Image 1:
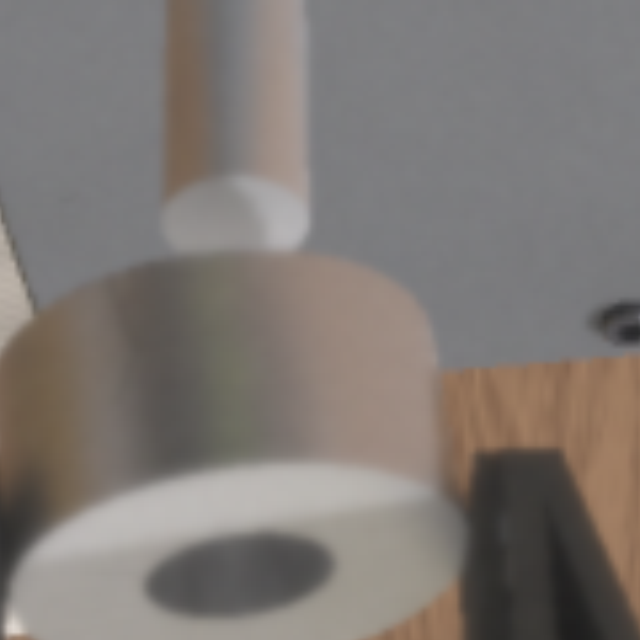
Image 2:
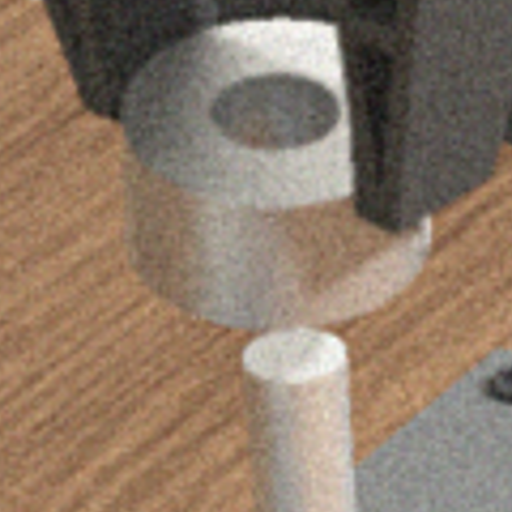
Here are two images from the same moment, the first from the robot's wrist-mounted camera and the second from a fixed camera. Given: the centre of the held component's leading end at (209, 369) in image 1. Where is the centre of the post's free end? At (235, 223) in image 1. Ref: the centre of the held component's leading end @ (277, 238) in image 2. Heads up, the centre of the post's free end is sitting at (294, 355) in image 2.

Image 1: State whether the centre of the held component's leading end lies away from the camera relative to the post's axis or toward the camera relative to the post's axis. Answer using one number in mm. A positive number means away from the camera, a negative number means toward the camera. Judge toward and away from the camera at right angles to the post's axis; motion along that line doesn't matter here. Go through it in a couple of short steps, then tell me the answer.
Image 1: leading end at (209, 369), post at (235, 223)
Image 2: leading end at (277, 238), post at (294, 355)
Let g be the gap along the axis, d the offset away from image 1's camera, and s the offset to the right in image 1
s ≈ -1.2 mm
In image 1 it looks 6.6 mm out along the axis: 0.79 g + 0.61 d = 6.6
In image 2 it looks 7.9 mm out along the axis: 0.86 g - 0.37 d - 0.36 s = 7.9
Solving: g = 8.6 mm, d = -0.3 mm
Answer: -0.3

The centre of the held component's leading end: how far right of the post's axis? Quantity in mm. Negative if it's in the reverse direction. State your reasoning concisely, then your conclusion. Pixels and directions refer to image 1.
Leading end at (209, 369), post at (235, 223)
Gap along the axis ≈ 8.6 mm
Pushed straight on, it lands at (209, 218)
Its miss has a component of 25.1 px left
Scale that way ≈ 21.19 px/mm
Offset = 25.1 / 21.19 = 1.2 mm
Answer: -1.2

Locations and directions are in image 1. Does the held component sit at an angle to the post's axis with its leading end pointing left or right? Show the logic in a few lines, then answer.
Leading end at (209, 369)
10 mm back along its center line: (238, 564)
If it were straight, that would be at (208, 558)
The difference has a component of 30.1 px right
At about 22.78 px/mm, that's 30.1 / 22.78 = 1.3 mm
Its back end leans asin(1.3 / 10) = 7° that way, so its leading end points left
Answer: Left

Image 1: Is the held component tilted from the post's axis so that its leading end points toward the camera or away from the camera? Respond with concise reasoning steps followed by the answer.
If it were straight, the held component would be seen about 55° from end-on
It's seen about 60° from end-on
Its back end leans 60 - 55 = 5° away from the camera, so its leading end points toward the camera
Answer: Toward
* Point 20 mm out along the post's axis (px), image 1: (235, 590)
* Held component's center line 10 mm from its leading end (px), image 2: (276, 118)
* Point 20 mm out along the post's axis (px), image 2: (278, 95)
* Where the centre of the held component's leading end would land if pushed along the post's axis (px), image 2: (284, 347)
